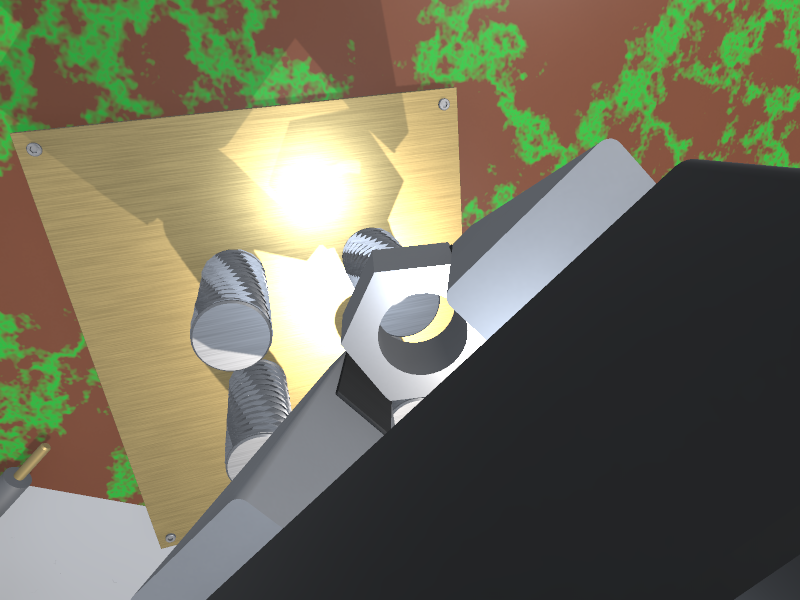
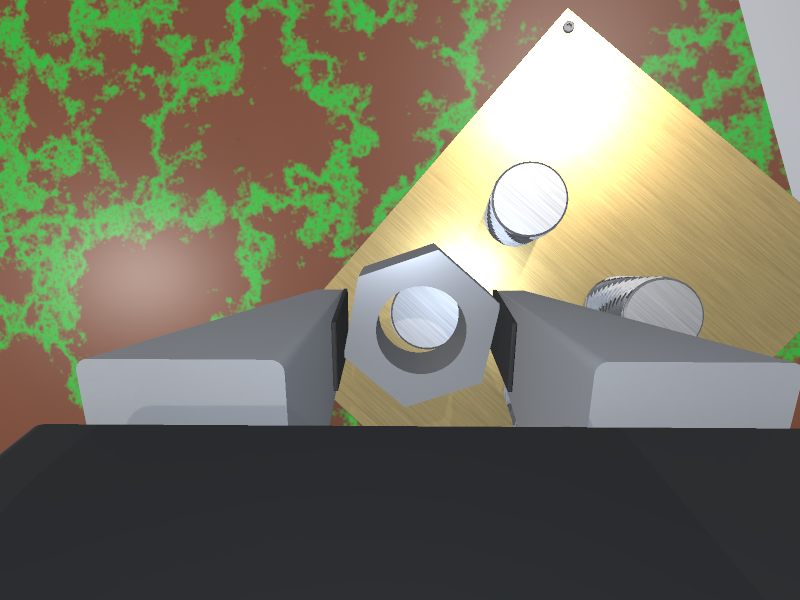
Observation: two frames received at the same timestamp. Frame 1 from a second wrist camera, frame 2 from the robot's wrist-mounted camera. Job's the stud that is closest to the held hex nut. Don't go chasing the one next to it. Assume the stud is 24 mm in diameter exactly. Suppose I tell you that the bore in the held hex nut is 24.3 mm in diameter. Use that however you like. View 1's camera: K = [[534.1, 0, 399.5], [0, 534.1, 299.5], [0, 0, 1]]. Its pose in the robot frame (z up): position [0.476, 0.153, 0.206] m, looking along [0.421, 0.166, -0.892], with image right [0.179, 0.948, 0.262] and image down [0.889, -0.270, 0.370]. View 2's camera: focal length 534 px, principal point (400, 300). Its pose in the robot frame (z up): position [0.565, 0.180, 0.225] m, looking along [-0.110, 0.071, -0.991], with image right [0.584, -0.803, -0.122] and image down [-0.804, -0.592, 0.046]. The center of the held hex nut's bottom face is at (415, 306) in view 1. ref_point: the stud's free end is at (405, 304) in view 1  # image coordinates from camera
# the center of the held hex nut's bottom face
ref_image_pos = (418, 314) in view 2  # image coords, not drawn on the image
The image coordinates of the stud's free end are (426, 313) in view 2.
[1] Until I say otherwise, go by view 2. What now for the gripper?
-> Tilt the held hex nut's back end 7 degrees to the left and 8 degrees toward the top of the picture, pivoting on its leading end. Move the held hex nut 2 mm to the right. Then guide it straight on.
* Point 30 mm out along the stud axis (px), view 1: (436, 347)
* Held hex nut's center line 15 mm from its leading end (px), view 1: (420, 327)
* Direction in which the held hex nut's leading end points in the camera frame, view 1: [-0.08, -0.37, 0.93]
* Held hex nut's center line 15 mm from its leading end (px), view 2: (420, 326)
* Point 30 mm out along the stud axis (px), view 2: (418, 321)
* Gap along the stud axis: 5 mm
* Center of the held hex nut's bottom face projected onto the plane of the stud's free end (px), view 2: (420, 313)
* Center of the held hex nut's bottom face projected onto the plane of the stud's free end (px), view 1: (410, 300)
